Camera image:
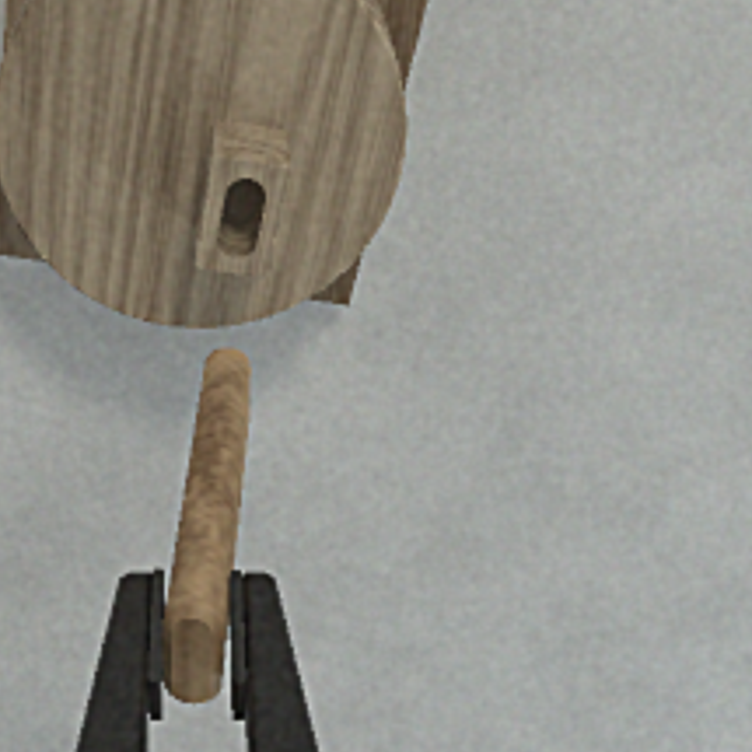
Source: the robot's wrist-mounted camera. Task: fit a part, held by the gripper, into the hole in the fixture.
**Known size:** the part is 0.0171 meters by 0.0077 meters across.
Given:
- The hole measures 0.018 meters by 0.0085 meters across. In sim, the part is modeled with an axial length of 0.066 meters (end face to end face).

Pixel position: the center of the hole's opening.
(241, 219)

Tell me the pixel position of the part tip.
(227, 389)

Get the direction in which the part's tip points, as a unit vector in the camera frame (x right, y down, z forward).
[0.09, -0.63, 0.77]

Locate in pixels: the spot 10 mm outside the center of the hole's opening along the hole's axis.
(242, 241)

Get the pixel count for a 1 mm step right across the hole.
4.8

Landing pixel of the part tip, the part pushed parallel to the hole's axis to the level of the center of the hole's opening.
(227, 198)

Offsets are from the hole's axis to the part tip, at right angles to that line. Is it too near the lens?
Yes

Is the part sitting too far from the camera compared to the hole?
No

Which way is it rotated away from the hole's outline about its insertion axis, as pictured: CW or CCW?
CCW

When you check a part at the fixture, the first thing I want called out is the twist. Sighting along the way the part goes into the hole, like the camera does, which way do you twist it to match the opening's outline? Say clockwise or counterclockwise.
clockwise

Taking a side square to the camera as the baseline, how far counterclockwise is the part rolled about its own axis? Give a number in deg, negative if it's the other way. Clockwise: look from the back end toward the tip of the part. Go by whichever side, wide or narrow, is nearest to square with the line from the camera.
5

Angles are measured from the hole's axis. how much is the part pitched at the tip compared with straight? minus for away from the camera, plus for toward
-2°

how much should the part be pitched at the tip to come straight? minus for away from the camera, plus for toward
+2°

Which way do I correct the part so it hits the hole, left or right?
right

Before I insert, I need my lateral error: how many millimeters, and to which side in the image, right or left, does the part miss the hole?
2.9 mm, left

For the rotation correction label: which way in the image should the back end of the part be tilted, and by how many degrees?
Right, 4°

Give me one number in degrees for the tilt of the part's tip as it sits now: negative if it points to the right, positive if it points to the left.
-4°
